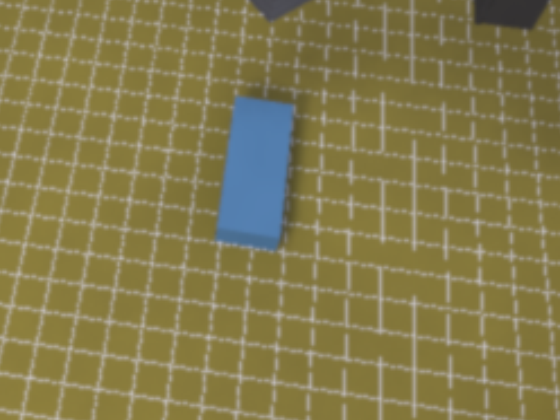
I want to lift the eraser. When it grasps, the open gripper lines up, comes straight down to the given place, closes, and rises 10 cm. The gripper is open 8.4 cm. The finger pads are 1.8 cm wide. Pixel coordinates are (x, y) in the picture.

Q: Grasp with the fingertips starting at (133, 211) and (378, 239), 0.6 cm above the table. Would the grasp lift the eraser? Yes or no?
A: Yes
